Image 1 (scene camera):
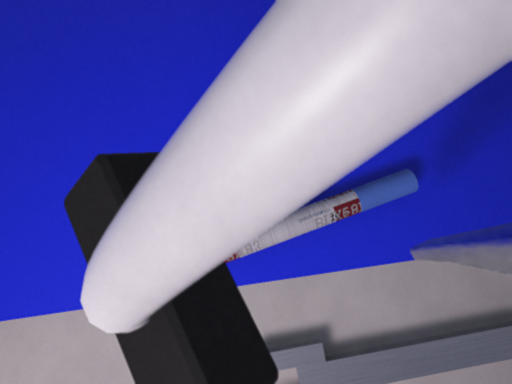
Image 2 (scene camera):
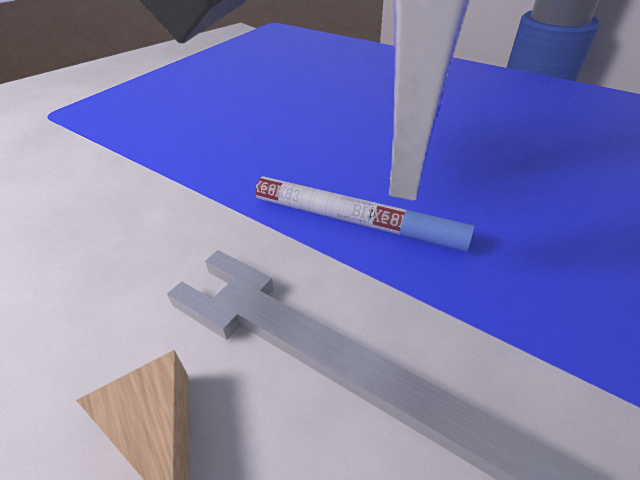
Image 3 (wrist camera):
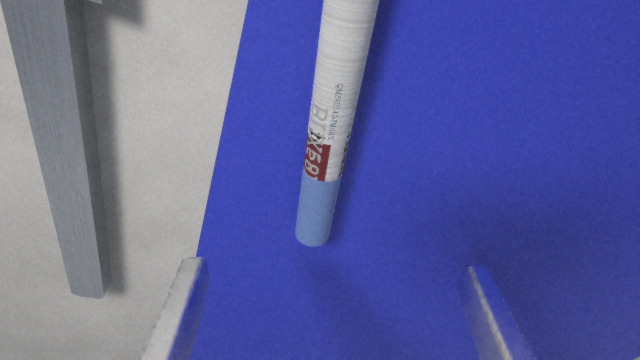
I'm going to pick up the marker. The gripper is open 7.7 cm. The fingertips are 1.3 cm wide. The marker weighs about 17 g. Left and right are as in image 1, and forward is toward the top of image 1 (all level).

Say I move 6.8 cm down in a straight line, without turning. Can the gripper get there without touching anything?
No
